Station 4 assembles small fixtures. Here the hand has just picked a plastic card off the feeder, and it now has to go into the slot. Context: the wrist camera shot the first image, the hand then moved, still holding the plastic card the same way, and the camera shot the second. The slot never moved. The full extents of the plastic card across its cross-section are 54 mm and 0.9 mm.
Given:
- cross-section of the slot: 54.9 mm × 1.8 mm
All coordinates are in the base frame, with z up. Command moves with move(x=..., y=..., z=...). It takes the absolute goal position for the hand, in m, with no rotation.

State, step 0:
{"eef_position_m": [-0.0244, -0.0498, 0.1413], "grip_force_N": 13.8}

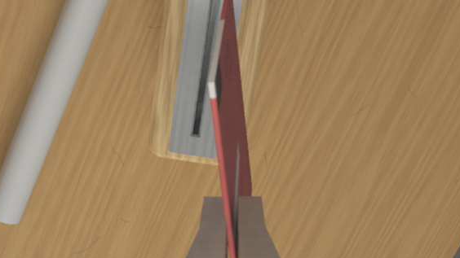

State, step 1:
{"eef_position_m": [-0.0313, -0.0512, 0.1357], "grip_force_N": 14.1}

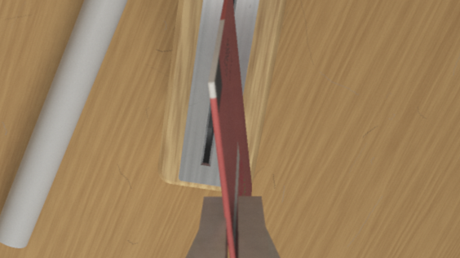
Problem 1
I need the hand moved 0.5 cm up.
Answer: move(x=-0.0313, y=-0.0512, z=0.1407)
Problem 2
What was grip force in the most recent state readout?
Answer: 14.1 N
